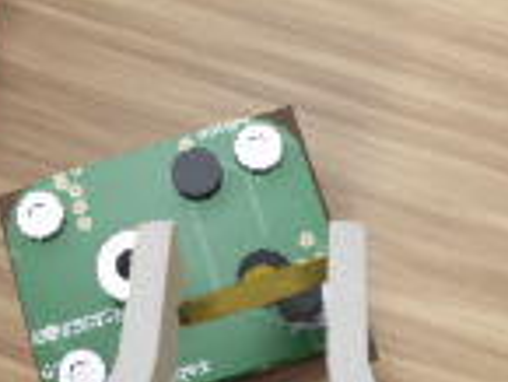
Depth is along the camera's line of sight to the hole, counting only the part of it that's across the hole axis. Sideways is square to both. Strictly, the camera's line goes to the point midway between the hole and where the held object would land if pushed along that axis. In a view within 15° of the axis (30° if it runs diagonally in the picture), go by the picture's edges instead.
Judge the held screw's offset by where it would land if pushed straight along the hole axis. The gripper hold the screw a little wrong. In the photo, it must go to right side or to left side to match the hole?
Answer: Left side
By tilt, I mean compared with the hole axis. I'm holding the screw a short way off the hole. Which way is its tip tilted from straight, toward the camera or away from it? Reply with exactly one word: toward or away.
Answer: away
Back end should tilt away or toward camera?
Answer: away
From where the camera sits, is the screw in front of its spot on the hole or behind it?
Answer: in front
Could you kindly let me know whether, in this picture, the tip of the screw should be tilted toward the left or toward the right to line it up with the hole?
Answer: The tip should be tilted toward the left.
